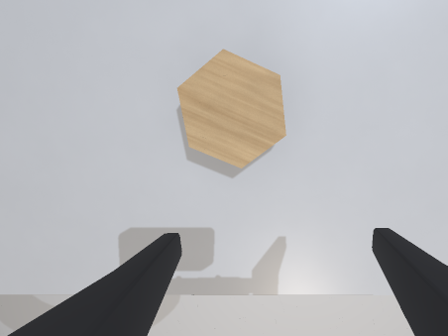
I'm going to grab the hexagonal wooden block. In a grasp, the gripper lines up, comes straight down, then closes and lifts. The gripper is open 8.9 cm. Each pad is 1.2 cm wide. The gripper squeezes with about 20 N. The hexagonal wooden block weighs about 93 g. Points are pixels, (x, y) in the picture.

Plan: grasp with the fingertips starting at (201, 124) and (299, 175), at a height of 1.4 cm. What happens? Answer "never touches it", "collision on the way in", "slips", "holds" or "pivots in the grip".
collision on the way in
